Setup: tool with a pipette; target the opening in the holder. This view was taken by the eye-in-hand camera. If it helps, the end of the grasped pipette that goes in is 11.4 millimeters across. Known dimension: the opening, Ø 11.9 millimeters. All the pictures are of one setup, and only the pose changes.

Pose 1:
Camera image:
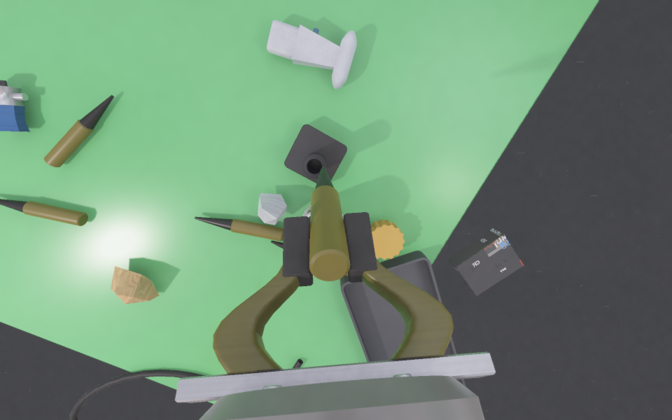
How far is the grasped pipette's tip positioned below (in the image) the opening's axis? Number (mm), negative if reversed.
-5
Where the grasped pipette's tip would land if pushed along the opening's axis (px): (323, 160)

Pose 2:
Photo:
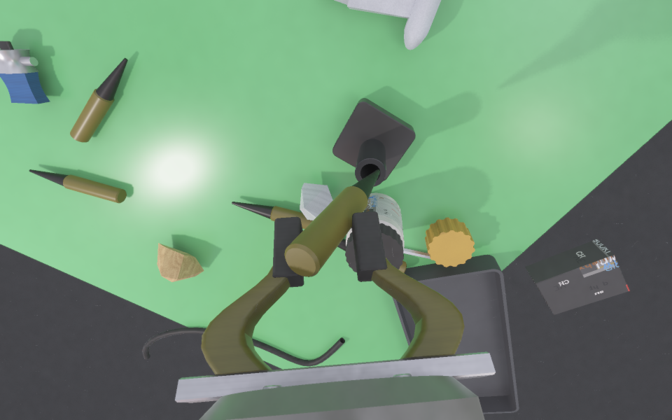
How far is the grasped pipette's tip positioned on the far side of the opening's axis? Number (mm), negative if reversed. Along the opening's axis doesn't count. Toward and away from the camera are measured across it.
-6
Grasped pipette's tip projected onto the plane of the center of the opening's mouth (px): (378, 164)

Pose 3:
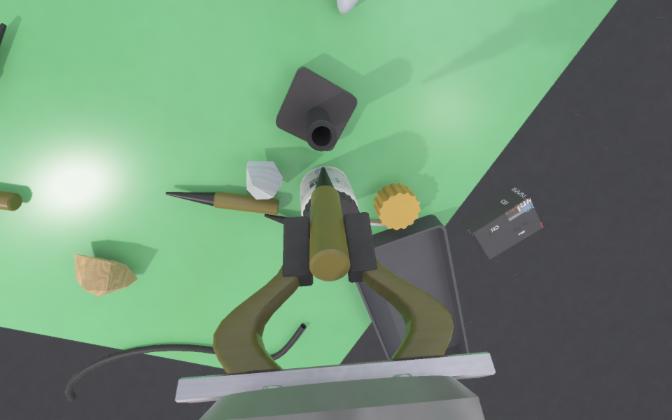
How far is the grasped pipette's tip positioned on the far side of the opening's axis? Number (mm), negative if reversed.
+14
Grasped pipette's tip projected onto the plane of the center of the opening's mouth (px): (320, 159)

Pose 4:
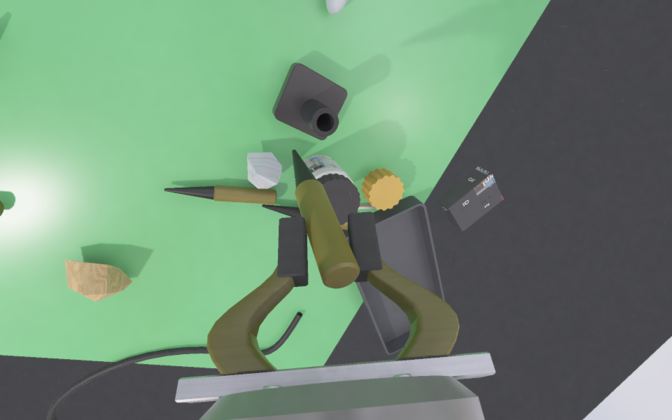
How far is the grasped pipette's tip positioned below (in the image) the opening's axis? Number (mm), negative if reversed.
+6
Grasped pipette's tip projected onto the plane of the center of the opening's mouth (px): (284, 134)
